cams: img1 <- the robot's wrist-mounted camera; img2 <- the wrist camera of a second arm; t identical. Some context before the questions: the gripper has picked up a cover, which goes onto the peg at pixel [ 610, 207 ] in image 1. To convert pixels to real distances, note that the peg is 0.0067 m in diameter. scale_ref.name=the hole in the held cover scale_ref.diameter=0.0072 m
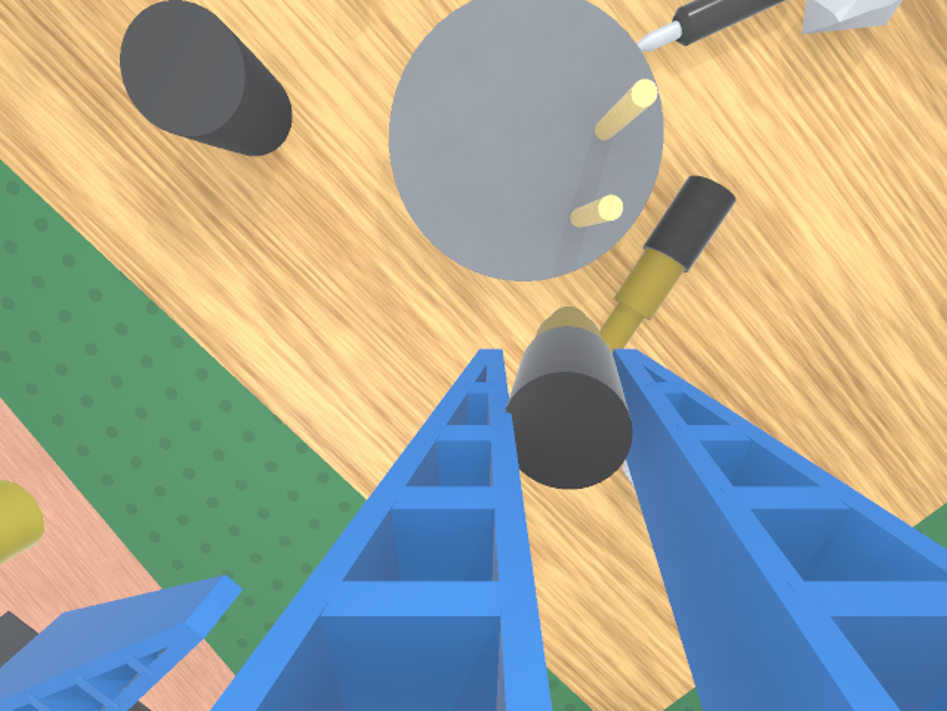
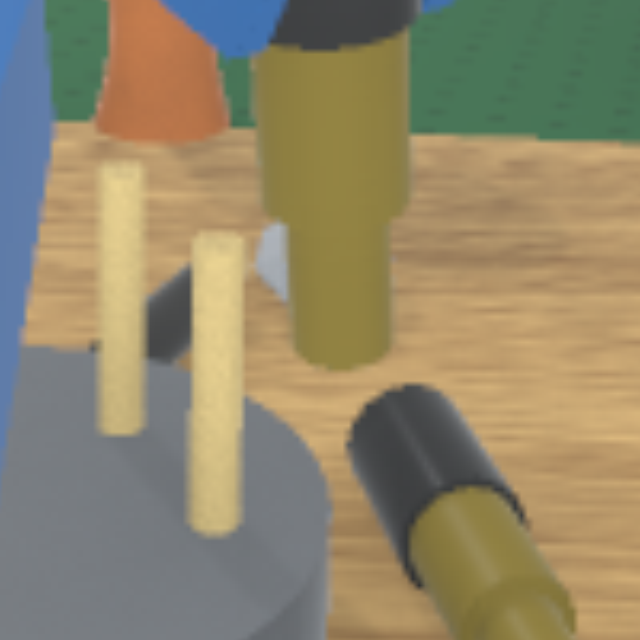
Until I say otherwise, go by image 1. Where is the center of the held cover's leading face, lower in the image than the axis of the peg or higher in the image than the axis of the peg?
Lower

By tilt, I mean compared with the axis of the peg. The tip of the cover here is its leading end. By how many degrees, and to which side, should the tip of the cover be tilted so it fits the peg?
11° to the left

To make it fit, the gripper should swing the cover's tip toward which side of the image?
Left

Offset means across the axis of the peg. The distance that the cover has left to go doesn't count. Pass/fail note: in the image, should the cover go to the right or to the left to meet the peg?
To the right

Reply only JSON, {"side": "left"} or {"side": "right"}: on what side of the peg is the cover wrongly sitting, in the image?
{"side": "left"}

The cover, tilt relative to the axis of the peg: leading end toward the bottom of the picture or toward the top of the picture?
Up

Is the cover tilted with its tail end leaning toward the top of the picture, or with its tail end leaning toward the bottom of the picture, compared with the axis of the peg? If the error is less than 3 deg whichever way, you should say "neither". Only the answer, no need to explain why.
Down
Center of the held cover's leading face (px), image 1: [568, 326]
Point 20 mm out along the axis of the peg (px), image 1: [634, 200]
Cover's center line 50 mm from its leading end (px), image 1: [566, 387]
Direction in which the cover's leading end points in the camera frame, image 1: [0.19, -0.28, 0.94]
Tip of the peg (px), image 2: [219, 242]
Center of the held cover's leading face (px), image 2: [342, 340]
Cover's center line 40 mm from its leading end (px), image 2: [327, 12]
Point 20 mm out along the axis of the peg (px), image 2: [221, 90]
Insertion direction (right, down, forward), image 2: [-0.03, 0.97, 0.25]
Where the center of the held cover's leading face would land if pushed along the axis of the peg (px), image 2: [342, 351]
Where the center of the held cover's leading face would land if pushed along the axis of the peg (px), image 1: [567, 325]

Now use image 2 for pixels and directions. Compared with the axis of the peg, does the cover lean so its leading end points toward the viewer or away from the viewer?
Away

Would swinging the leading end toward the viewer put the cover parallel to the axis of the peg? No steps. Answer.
Yes

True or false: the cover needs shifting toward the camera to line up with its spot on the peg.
False

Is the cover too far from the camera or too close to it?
Too close to the camera, by 30.0 mm.
